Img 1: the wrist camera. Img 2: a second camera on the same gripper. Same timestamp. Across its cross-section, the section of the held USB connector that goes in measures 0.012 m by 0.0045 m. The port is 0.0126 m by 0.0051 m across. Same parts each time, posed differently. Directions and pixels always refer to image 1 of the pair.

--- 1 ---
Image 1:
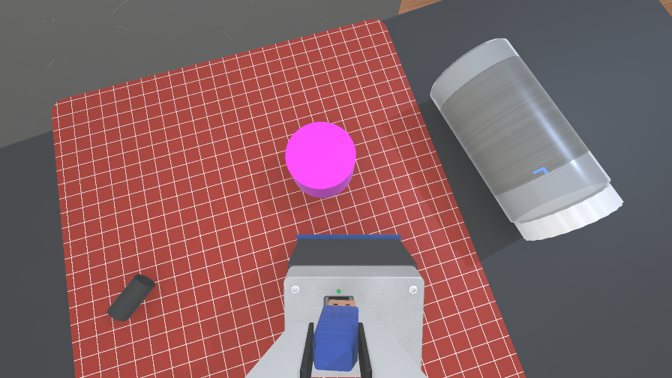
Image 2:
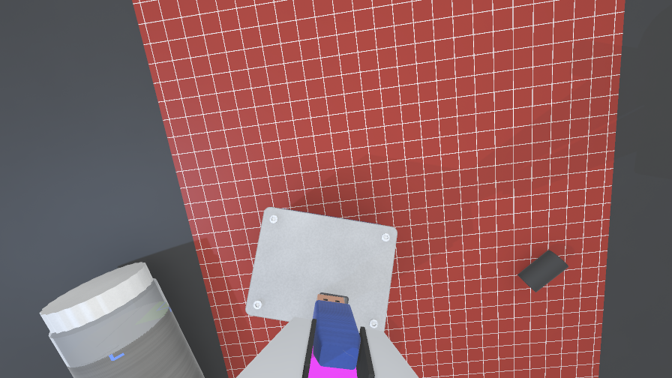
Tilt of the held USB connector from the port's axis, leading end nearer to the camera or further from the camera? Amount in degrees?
Further, 7.7 degrees

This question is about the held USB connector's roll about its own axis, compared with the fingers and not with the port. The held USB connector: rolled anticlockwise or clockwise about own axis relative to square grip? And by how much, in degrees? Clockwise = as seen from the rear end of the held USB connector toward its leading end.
Clockwise, 0.3 degrees

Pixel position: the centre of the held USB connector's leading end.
[342, 304]

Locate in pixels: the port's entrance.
[338, 302]

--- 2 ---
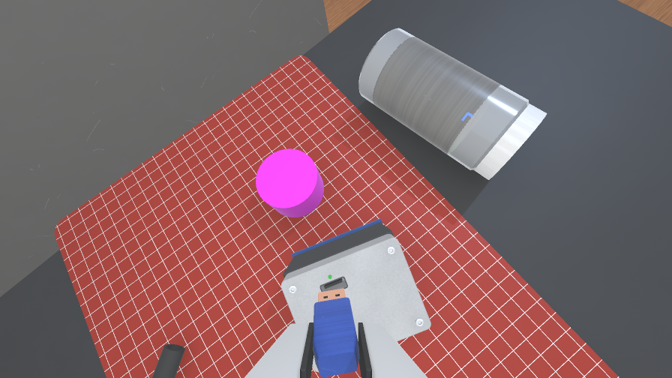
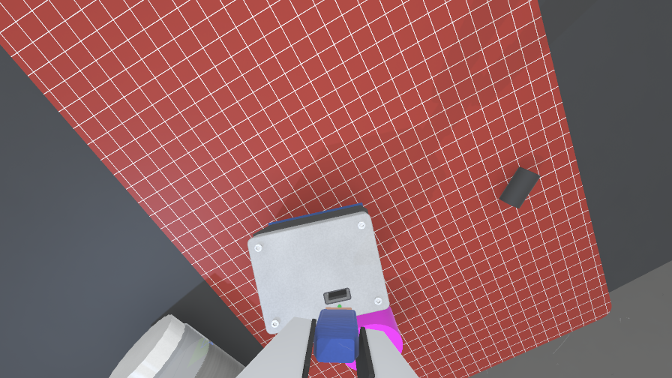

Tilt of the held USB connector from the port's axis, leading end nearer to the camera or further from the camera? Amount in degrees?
Nearer, 7.9 degrees

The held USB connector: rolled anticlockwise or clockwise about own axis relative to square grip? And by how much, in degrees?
Anticlockwise, 8.6 degrees

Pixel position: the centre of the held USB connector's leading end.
[331, 294]

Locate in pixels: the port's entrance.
[333, 286]

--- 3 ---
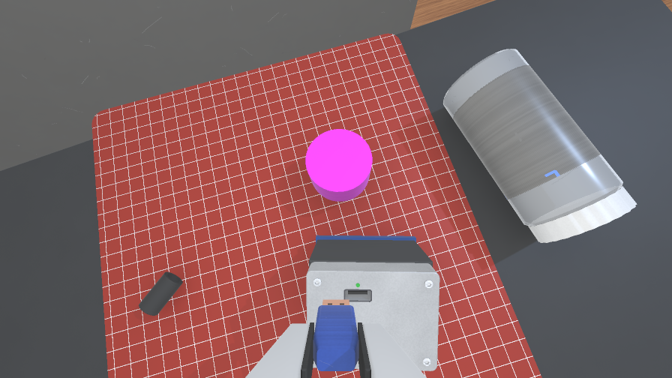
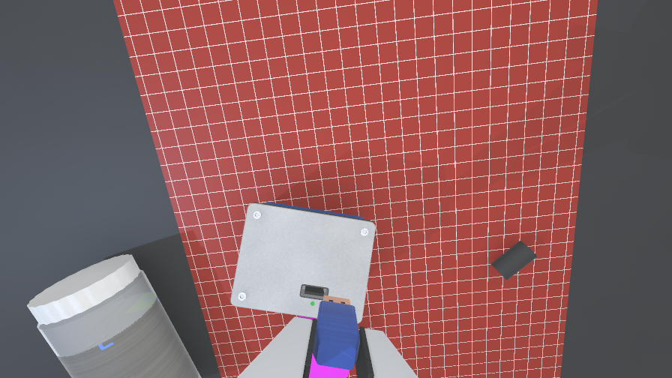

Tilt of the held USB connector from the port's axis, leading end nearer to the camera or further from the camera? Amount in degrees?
Further, 4.8 degrees

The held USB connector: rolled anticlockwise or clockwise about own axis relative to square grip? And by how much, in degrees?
0.0 degrees

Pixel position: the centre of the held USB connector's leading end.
[336, 304]

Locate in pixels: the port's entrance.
[357, 295]
